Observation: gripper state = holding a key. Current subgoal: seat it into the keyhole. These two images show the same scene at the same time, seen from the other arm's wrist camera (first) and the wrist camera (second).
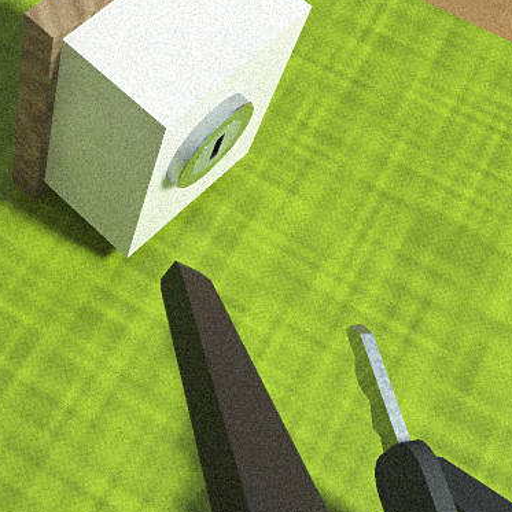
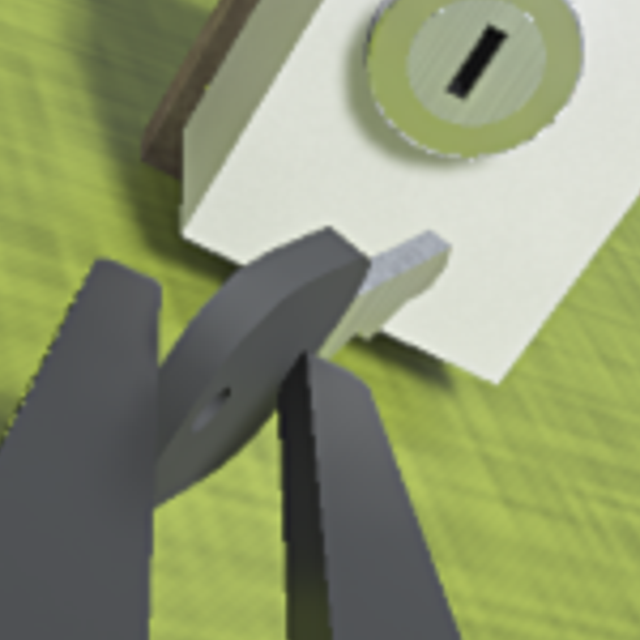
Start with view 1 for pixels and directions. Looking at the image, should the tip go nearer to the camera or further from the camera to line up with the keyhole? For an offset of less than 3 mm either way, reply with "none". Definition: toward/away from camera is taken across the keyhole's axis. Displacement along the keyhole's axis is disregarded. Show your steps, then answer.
View 1: tip at (353, 326), keyhole at (216, 147)
View 2: tip at (428, 268), keyhole at (476, 62)
Let g be the gap along the axis, d the offset away from view 1's camera, and s the offset downward in view 1
s ≈ 9.1 mm
In view 1 it looks 42.2 mm out along the axis: 0.97 g + 0.22 d = 42.2
In view 2 it looks 15.4 mm out along the axis: 0.42 g + 0.87 d - 0.26 s = 15.4
Solving: g = 43.7 mm, d = -0.7 mm
Final answer: none
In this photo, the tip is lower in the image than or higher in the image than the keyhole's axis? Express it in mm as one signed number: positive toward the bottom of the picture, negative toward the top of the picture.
+9.1
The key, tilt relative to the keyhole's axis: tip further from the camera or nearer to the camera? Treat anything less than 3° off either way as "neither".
further
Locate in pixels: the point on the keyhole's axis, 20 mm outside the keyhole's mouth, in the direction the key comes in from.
(292, 211)
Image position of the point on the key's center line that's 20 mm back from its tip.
(389, 427)
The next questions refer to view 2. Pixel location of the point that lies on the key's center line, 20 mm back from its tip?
(326, 322)
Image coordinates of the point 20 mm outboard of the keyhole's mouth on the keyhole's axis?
(500, 148)
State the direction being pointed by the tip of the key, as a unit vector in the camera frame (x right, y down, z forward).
[0.46, -0.26, 0.85]
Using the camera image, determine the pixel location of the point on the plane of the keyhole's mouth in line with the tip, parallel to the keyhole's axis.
(388, 59)
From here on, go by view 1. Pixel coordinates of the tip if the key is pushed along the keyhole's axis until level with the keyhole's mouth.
(186, 180)
